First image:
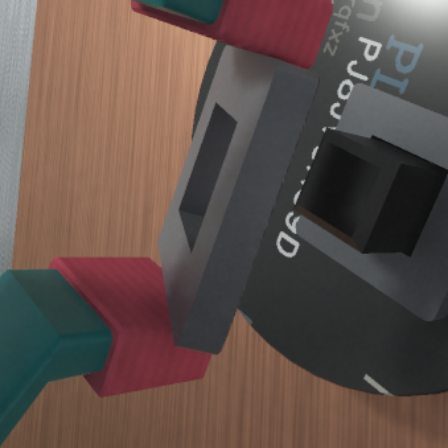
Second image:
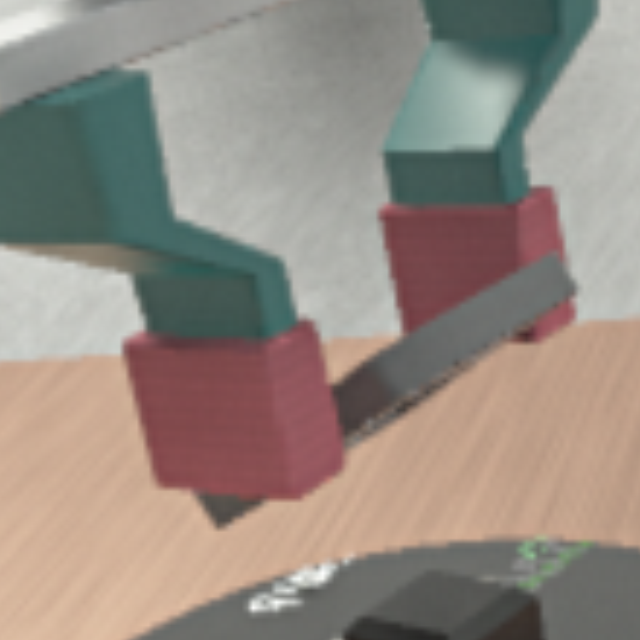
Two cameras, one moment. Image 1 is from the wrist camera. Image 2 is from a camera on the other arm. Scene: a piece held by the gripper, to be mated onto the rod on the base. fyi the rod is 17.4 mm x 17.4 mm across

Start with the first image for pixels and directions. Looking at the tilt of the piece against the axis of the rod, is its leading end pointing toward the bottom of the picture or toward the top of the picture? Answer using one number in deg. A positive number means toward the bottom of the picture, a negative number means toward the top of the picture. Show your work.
Leading end at [240, 181]
10 mm back along its center line: [176, 162]
If it were straight, that would be at [190, 176]
The difference has a component of 11.9 px toward the top of the picture
At about 7.07 px/mm, that's 11.9 / 7.07 = 1.7 mm
Its rear end leans asin(1.7 / 10) = 10° that way, so its leading end points toward the bottom of the picture
Final answer: 10

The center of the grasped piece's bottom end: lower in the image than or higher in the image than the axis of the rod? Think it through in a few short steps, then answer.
Leading end at [240, 181], rod at [337, 187]
Gap along the axis ≈ 25.4 mm
Pushed straight on, it lands at [335, 192]
Its miss has a component of 5.1 px toward the bottom of the picture
Scale that way ≈ 5.52 px/mm
Offset = 5.1 / 5.52 = 0.9 mm
Final answer: Lower

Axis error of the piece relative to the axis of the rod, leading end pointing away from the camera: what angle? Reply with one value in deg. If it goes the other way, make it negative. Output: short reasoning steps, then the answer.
If it were straight, the piece would be seen about 43° from end-on
It's seen about 75° from end-on
Its rear end leans 75 - 43 = 32° further from the camera, so its leading end points nearer to the camera
Final answer: -32

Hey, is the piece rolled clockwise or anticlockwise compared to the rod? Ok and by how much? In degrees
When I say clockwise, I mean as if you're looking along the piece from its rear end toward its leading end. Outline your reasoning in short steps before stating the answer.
Across its leading end, its midline runs from [199, 294] to [282, 63]
Matched to the rod, that would run from [199, 291] to [284, 64]
So it's rolled about 3° anticlockwise
Final answer: 3° anticlockwise
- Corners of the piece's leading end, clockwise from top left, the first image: [255, 55], [323, 75], [218, 361], [187, 248]
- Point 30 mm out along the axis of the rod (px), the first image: [220, 173]
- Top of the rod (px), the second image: [437, 600]
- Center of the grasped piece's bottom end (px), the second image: [400, 411]
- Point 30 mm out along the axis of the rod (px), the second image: [398, 372]
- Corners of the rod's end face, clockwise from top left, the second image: [361, 615], [429, 569], [514, 585], [447, 634]
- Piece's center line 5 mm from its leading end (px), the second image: [376, 375]
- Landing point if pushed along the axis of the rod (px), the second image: [433, 604]
